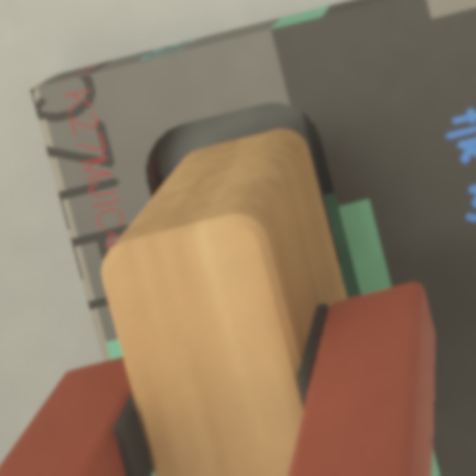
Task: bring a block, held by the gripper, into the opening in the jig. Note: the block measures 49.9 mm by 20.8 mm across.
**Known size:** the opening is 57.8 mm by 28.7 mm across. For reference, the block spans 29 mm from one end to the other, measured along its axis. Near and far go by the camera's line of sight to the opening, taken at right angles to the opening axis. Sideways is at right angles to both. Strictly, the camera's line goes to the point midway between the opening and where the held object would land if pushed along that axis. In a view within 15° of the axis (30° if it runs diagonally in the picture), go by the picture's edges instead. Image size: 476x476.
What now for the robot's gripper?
It's lined up and straight, so push it straight in.

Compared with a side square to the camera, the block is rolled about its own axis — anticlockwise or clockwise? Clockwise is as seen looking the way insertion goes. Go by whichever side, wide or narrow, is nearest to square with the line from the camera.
Anticlockwise

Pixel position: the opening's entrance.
[266, 285]

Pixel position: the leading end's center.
[278, 286]

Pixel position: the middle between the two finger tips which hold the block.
[251, 353]

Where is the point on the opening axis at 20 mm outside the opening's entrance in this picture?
[232, 370]

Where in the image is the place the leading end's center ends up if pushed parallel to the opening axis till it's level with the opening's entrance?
[279, 282]

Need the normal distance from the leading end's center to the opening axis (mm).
2 mm
